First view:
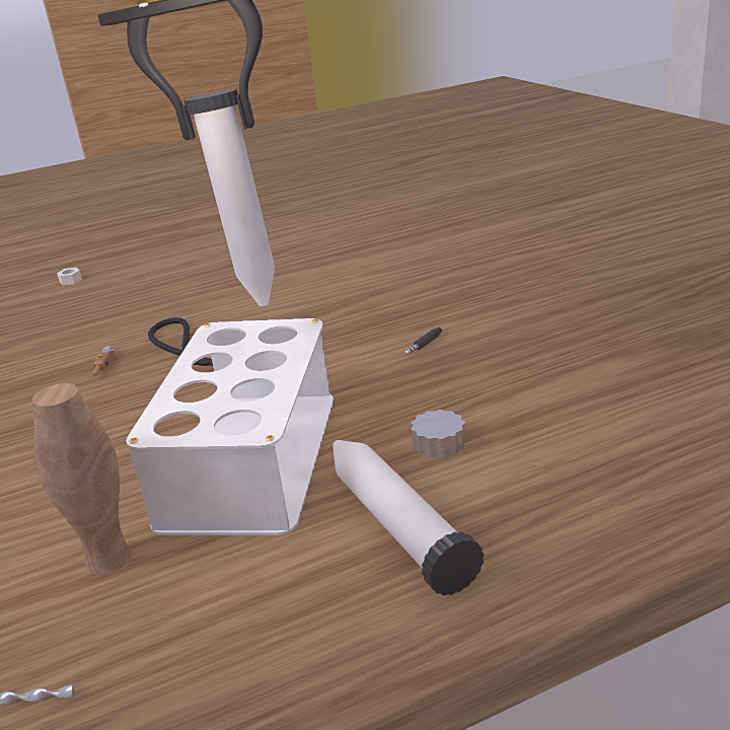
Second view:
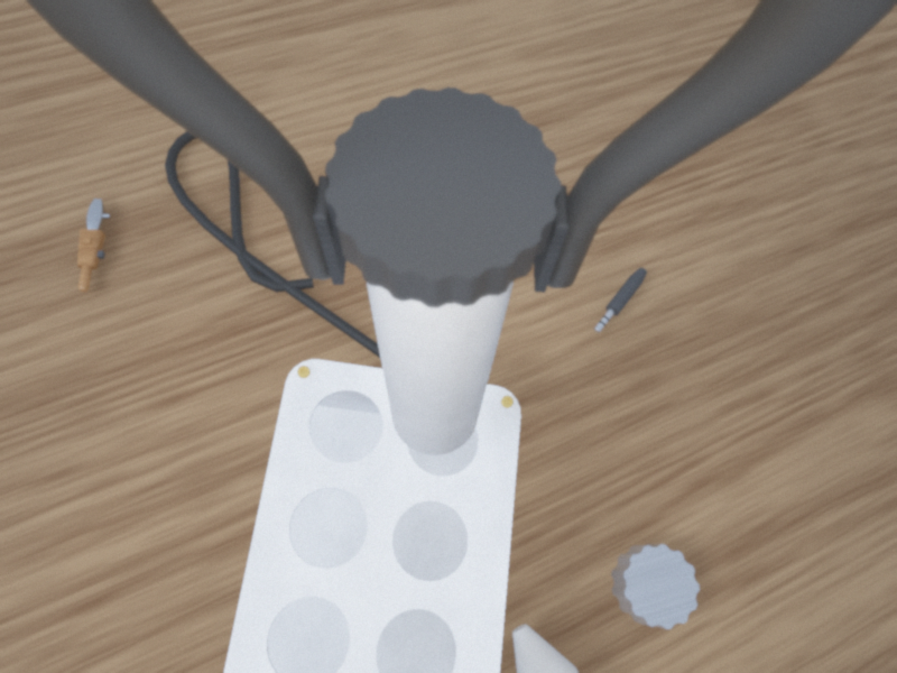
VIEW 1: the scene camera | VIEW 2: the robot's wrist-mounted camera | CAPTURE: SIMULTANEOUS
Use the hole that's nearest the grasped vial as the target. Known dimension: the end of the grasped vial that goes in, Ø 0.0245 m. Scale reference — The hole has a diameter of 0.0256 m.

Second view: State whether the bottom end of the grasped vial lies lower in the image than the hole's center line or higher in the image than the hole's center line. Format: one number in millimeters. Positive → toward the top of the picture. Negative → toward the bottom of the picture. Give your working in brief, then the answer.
Tip at (434, 432), hole at (442, 439)
Gap along the axis ≈ 22.6 mm
Pushed straight in, it lands at (428, 443)
Its miss has a component of 4.5 px toward the bottom of the picture
Scale that way ≈ 2.85 px/mm
Offset = 4.5 / 2.85 = 1.6 mm
Answer: -1.6
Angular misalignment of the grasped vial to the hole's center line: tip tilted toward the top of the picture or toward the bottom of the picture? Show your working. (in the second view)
Tip at (434, 432)
50 mm back along its center line: (436, 379)
If it were straight, that would be at (454, 397)
The difference has a component of 17.8 px toward the top of the picture
At about 4.02 px/mm, that's 17.8 / 4.02 = 4.4 mm
Its tail end leans asin(4.4 / 50) = 5° that way, so its tip points toward the bottom of the picture
Answer: down
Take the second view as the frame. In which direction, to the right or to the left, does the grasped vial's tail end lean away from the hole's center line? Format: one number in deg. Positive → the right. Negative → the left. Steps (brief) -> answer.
Tip at (434, 432)
50 mm back along its center line: (436, 379)
If it were straight, that would be at (454, 397)
The difference has a component of 18.1 px to the left
At about 4.1 px/mm, that's 18.1 / 4.1 = 4.4 mm
Its tail end leans asin(4.4 / 50) = 5° that way, so its tip points to the right
Answer: -5
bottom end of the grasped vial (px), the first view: (263, 304)
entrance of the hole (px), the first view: (277, 334)
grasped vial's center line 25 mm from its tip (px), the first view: (254, 266)
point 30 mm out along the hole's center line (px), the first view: (270, 291)
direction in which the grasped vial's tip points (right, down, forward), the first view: [0.19, 0.90, 0.39]
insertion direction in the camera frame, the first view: [0.10, 0.87, 0.48]
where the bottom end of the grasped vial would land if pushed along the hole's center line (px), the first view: (269, 336)
